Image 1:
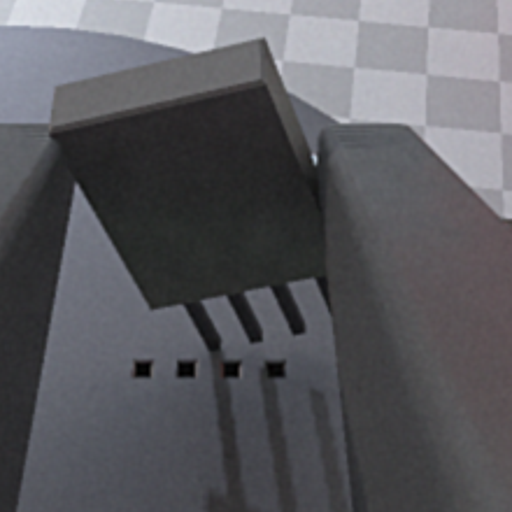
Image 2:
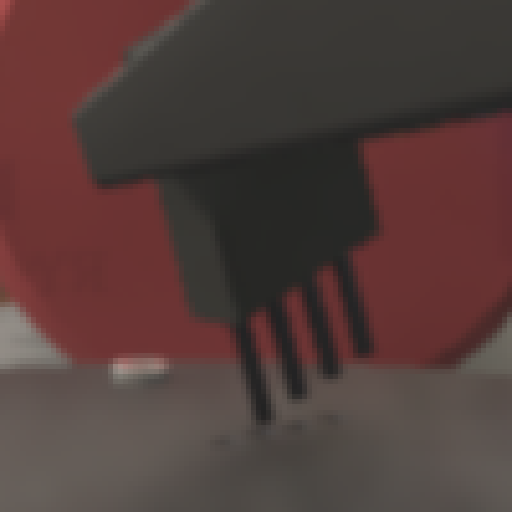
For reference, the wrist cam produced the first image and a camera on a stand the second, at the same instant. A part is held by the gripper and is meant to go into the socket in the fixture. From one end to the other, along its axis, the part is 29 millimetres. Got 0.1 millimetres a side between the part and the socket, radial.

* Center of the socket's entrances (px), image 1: (209, 369)
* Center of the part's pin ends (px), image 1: (278, 333)
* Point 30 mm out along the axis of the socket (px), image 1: (207, 98)
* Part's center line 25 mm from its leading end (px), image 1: (175, 123)
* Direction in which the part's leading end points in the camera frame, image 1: [0.29, 0.73, 0.62]
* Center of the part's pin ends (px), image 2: (315, 387)
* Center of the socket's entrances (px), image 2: (282, 429)
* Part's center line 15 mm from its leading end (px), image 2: (265, 192)
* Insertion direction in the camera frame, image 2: [0.05, 0.98, 0.19]
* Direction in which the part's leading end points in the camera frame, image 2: [0.29, 0.88, 0.37]
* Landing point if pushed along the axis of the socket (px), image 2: (316, 414)
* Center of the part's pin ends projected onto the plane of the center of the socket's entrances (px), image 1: (277, 347)
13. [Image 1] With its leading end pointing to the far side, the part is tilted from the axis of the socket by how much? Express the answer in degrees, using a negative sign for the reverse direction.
1
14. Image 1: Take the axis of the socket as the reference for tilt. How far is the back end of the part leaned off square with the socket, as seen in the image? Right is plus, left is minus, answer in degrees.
-18°
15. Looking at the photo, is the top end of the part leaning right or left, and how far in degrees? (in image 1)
Left, 18°
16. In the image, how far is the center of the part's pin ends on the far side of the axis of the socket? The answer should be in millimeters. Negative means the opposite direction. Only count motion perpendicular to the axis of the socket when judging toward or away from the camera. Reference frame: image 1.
2.1
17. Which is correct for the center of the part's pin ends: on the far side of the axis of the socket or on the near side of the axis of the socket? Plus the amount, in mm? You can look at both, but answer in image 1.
Far side, 2.1 mm
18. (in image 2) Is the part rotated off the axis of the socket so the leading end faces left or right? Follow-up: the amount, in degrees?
Right, 12°
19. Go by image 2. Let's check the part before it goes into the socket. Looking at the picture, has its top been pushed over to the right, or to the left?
Left
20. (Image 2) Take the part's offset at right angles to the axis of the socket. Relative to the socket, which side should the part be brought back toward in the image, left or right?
Left
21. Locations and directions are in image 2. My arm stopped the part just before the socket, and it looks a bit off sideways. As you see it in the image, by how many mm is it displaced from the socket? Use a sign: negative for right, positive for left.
-2.3 mm
